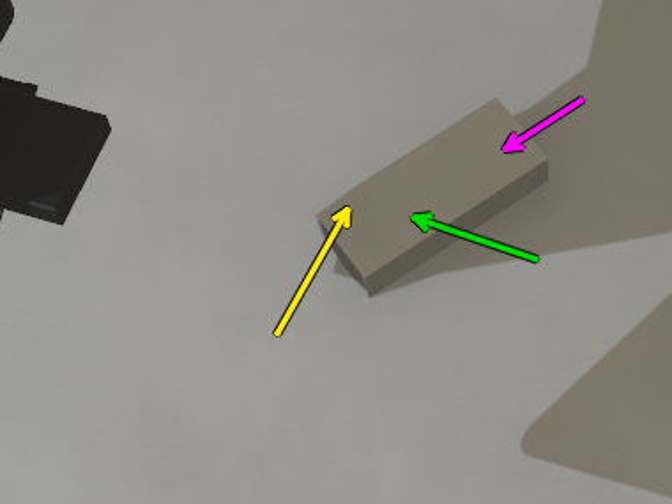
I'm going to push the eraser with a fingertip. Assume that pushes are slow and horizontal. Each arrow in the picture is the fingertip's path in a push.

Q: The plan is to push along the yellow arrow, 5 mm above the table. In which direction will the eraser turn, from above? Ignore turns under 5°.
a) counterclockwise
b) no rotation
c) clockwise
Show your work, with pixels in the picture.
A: The push goes from (277, 333) to (347, 209).
In the picture, it goes mostly up.
The center of mass is at (433, 196).
The push's line passes left of the center of mass.
Pushing up, left of the center of mass, turns it clockwise.
Answer: c
